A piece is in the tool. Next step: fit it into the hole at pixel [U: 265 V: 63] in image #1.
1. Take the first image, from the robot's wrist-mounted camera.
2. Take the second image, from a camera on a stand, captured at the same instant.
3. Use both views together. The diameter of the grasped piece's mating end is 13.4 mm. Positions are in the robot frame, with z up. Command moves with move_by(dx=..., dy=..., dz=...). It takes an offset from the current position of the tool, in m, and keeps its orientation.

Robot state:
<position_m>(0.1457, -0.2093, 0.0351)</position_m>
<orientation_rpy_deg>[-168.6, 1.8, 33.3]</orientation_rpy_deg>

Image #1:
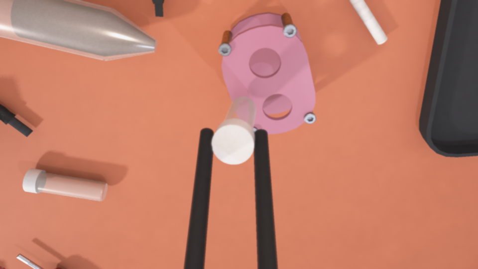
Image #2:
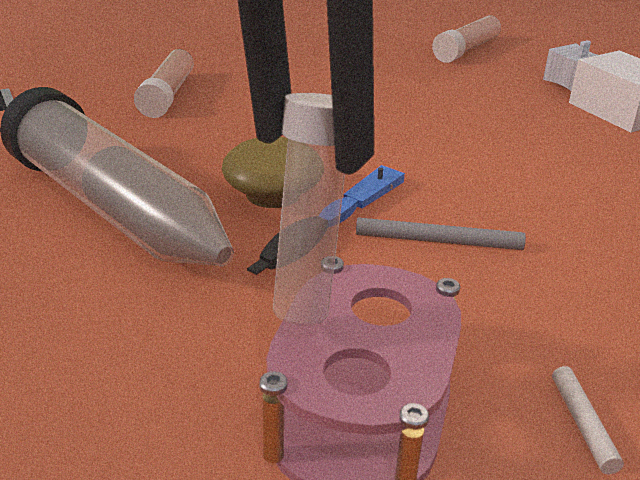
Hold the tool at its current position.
move_by(dx=0.0000, dy=0.0000, dz=0.0000)
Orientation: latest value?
[-168.6, 1.8, 33.3]
